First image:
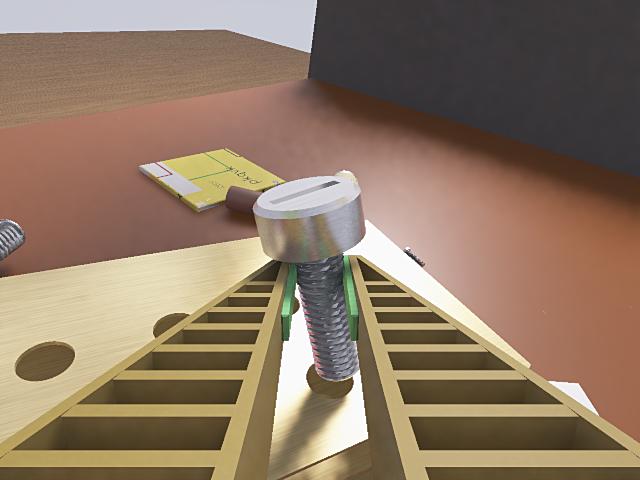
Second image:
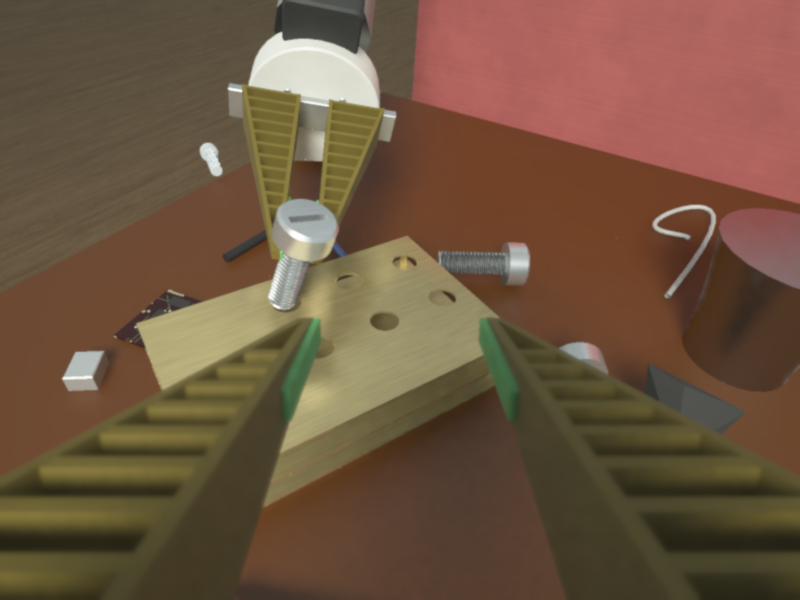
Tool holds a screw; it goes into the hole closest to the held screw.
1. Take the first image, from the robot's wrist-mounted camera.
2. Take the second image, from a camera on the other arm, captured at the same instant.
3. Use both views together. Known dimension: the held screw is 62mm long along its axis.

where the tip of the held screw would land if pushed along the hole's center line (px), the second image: [282, 304]
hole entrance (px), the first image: [330, 378]
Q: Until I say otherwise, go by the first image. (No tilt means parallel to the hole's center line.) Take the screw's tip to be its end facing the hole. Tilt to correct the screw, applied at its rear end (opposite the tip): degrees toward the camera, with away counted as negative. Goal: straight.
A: 4°
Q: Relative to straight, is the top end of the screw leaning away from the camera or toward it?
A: It leans 4 degrees away from the camera.
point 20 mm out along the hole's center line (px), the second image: [283, 275]
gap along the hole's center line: 4.3 mm
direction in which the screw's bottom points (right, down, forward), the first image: [0.17, 0.90, 0.41]
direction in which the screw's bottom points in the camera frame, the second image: [-0.37, 0.63, 0.69]
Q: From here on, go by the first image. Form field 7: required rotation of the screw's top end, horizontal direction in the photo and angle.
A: Right, 19°
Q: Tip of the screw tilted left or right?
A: Right
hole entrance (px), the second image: [286, 302]
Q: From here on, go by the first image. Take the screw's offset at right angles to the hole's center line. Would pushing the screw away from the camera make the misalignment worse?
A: Yes
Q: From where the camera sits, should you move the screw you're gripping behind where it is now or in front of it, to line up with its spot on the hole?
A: In front
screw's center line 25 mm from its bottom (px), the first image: [326, 302]
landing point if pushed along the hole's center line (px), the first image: [336, 374]
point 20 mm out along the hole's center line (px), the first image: [340, 335]
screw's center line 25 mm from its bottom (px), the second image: [292, 269]
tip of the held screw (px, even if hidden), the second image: [281, 299]
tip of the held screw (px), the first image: [338, 365]
